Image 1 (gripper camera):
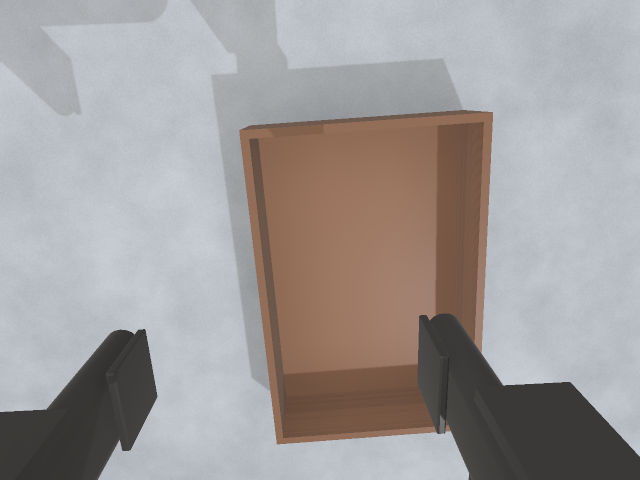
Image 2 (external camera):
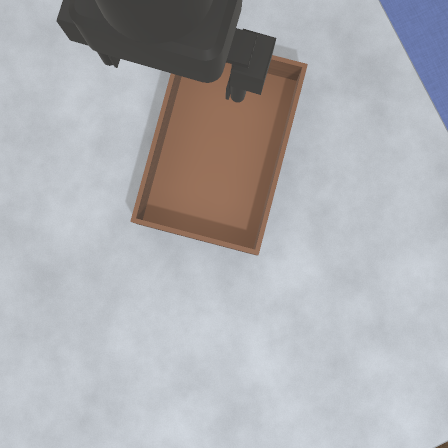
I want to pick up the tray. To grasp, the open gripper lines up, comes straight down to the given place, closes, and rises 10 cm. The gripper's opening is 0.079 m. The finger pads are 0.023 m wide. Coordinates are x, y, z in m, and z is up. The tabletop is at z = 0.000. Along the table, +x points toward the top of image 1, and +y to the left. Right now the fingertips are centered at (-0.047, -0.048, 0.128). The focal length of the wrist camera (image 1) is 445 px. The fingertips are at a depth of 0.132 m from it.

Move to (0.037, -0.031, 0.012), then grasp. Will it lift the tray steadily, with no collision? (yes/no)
no

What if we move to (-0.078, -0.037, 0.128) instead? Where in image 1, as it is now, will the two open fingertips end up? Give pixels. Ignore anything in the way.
(127, 448) and (376, 435)

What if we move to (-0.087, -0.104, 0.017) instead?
(325, 313) and (465, 306)

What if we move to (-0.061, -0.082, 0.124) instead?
(269, 395) and (518, 382)

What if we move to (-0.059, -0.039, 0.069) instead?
(177, 309) and (361, 300)
